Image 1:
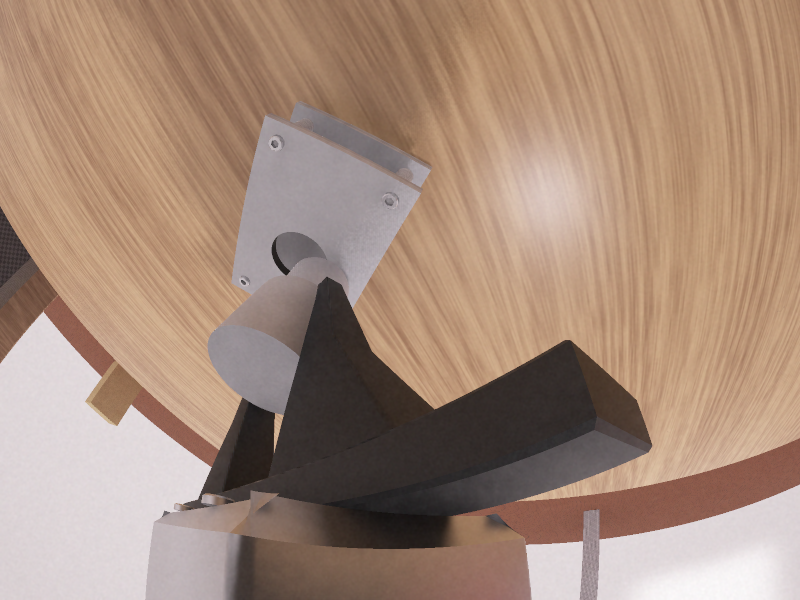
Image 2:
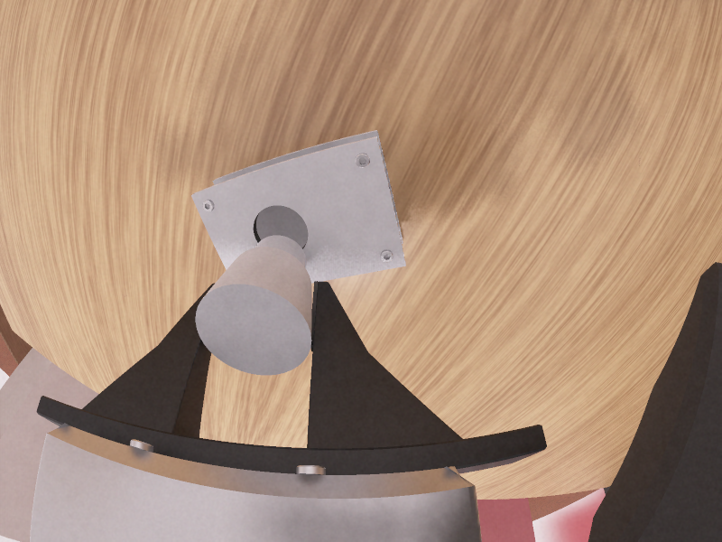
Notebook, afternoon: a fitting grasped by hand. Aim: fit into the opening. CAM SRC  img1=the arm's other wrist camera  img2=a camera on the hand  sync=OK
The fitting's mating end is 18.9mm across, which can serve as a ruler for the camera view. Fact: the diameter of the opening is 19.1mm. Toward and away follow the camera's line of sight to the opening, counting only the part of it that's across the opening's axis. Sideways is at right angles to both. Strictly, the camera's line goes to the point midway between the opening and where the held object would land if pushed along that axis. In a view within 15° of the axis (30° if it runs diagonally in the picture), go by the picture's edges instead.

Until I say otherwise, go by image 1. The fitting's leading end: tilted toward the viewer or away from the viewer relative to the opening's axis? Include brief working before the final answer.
Leading end at (320, 282)
30 mm back along its center line: (277, 350)
If it were straight, that would be at (276, 357)
The difference has a component of 5.8 px toward the viewer
At about 2.01 px/mm, that's 5.8 / 2.01 = 2.9 mm
Its tail end leans asin(2.9 / 30) = 6° that way, so its leading end points away from the viewer
Answer: away
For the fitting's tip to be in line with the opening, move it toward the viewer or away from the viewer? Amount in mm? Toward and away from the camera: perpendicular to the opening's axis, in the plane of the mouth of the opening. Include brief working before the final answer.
Image 1: leading end at (320, 282), opening at (298, 259)
Image 2: leading end at (279, 259), opening at (280, 232)
Let g be the gap along the axis, d the offset away from image 1's camera, and s the offset to the right in image 1
s ≈ 9.6 mm
In image 1 it looks 1.7 mm out along the axis: 0.71 g + 0.7 d - 0.05 s = 1.7
In image 2 it looks 4.9 mm across the axis (right is positive): -0.75 d + 0.66 s = 4.9
Solving: g = 1.2 mm, d = 1.9 mm
Answer: toward, 1.9 mm
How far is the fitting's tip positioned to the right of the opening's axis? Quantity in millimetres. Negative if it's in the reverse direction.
9.6
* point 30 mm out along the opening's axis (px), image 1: (248, 329)
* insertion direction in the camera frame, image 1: [0.22, -0.65, 0.73]
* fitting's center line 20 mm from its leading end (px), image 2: (266, 292)
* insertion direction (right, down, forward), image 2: [0.06, -0.54, 0.84]
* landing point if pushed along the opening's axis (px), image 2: (280, 257)
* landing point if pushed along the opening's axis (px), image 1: (322, 280)
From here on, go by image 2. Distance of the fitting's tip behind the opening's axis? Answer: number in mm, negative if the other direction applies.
8.7
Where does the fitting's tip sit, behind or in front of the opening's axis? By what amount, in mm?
behind, 8.7 mm
